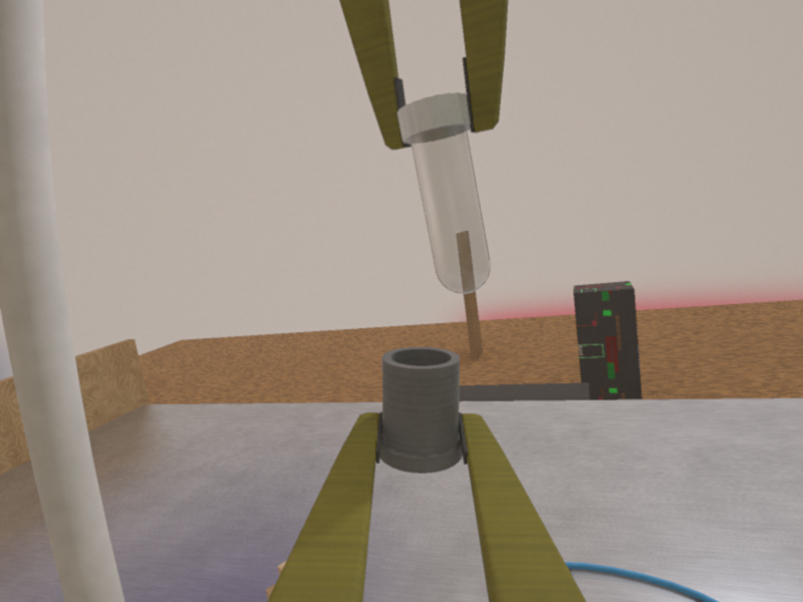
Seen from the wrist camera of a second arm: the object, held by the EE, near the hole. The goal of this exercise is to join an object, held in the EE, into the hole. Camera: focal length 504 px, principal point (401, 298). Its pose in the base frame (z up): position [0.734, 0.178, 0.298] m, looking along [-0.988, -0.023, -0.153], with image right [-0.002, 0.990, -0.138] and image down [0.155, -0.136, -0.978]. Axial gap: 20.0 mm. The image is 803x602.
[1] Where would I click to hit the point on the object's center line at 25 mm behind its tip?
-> (453, 214)
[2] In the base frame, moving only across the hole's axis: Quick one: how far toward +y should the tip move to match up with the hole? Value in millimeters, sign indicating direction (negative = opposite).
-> -14.9
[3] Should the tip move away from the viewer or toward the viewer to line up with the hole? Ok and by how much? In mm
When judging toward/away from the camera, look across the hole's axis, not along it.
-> 5.6 mm toward
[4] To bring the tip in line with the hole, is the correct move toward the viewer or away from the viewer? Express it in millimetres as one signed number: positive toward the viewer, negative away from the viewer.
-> 5.6
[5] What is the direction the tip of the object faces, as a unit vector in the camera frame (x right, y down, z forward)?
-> [0.20, 0.97, 0.12]
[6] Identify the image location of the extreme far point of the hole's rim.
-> (422, 348)
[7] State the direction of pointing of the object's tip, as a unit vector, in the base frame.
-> [0.03, 0.06, -1.00]
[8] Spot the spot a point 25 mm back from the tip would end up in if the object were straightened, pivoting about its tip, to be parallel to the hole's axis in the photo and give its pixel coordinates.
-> (469, 213)
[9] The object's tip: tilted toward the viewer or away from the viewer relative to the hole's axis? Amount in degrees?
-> 1° toward
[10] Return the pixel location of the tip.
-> (467, 292)
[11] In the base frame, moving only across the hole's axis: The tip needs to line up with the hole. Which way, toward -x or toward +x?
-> +x
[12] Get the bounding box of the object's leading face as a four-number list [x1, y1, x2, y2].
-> [462, 291, 473, 293]
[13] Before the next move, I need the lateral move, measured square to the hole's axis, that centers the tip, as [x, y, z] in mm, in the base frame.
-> [4.3, -14.9, 2.0]
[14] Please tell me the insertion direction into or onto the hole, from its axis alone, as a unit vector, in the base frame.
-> [-0.01, -0.14, -0.99]
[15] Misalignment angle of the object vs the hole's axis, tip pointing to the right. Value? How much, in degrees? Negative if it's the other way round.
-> 12
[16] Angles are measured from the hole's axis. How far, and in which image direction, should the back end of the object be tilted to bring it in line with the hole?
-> 12° to the right
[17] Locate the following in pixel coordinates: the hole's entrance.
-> (420, 357)
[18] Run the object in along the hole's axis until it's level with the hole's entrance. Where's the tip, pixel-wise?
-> (466, 353)
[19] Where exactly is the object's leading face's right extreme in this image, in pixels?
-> (473, 291)
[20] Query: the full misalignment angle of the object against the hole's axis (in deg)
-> 12
